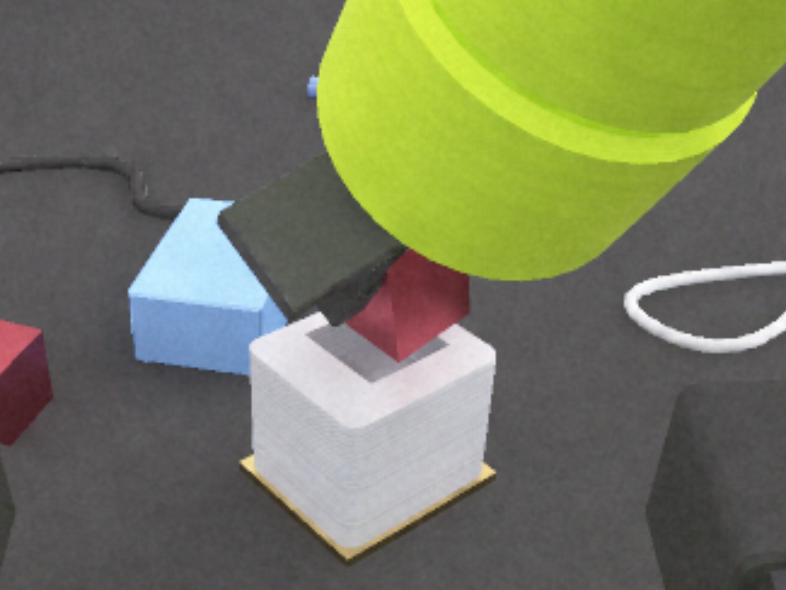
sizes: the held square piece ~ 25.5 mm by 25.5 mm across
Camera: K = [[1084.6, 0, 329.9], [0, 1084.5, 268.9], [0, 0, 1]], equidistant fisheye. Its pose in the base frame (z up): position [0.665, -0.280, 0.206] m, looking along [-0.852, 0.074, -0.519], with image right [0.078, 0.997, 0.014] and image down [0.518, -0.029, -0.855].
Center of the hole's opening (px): [377, 339]
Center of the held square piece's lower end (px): [402, 314]
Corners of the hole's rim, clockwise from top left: [304, 334], [382, 299], [450, 344], [371, 383]
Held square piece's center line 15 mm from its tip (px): [397, 271]
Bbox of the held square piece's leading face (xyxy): [334, 270, 470, 363]
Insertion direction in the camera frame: [-0.01, 0.85, 0.52]
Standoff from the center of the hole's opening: 0.4 cm
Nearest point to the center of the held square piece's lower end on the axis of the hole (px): [377, 327]
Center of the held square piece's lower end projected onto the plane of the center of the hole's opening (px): [401, 326]
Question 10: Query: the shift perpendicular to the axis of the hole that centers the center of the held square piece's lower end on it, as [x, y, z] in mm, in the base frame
[5.6, -7.2, 0.0]
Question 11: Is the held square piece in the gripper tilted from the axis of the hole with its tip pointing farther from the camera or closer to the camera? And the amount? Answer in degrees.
Farther, 9.3°
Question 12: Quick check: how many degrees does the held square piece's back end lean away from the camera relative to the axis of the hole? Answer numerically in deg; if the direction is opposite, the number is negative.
-9.3
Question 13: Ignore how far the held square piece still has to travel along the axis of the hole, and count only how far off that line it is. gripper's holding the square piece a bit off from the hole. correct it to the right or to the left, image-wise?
to the left
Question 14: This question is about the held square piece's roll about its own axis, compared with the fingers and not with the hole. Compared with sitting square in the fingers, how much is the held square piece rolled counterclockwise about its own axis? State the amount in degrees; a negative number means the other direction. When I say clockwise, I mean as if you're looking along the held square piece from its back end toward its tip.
0.0
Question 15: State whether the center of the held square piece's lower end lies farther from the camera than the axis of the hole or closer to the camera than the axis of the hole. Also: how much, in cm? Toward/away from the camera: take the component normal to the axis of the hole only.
Farther, 0.7 cm
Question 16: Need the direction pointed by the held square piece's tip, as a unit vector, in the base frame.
[-0.14, 0.15, -0.98]
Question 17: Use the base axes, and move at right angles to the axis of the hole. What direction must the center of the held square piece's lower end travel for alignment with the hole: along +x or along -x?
+x
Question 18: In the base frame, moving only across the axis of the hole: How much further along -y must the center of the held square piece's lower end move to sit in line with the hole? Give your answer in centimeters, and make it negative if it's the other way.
0.7
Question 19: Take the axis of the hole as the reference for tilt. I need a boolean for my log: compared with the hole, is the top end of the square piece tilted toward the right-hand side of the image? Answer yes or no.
no
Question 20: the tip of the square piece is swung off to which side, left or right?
right
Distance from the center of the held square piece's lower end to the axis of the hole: 0.9 cm
